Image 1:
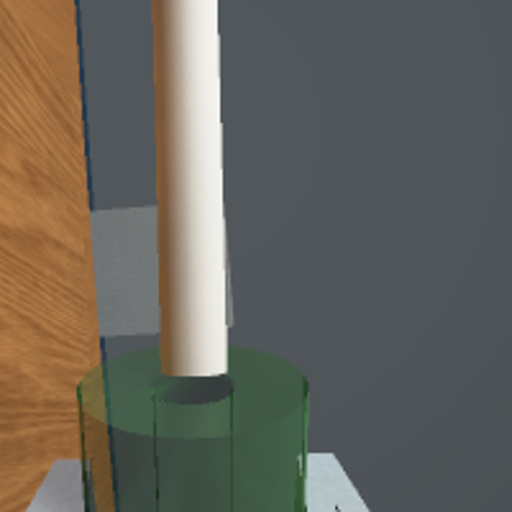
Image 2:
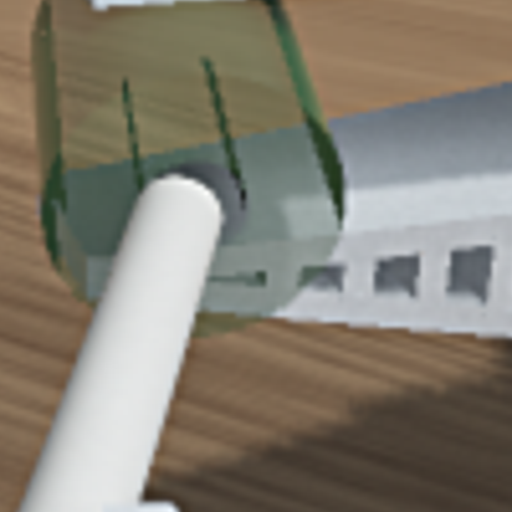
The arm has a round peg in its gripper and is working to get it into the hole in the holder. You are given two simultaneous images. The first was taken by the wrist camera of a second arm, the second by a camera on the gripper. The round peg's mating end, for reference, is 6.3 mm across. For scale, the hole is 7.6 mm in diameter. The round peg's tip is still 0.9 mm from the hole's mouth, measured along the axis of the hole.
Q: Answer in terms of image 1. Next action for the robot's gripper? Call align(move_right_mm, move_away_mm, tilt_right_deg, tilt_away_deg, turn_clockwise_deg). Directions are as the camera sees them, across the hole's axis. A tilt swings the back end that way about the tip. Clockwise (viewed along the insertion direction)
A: align(-0.2, -1.3, 0, -15, 0)
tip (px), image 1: (193, 371)
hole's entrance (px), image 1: (192, 386)
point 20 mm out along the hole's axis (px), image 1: (187, 180)
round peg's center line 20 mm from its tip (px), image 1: (188, 163)
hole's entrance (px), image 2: (194, 211)
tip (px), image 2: (177, 216)
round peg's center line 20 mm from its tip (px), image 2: (125, 372)
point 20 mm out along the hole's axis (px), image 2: (226, 369)
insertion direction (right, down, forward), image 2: [-0.02, -0.34, 0.94]
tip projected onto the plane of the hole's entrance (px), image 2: (176, 209)
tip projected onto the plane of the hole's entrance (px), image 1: (194, 380)
